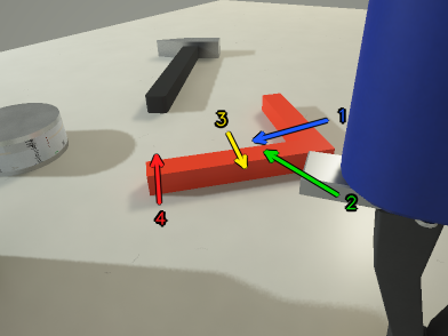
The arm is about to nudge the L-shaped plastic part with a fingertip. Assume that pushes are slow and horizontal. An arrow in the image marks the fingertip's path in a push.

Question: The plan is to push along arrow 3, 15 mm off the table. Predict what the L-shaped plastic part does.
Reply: It slides, and turns counterclockwise by about 10° (seen from above).
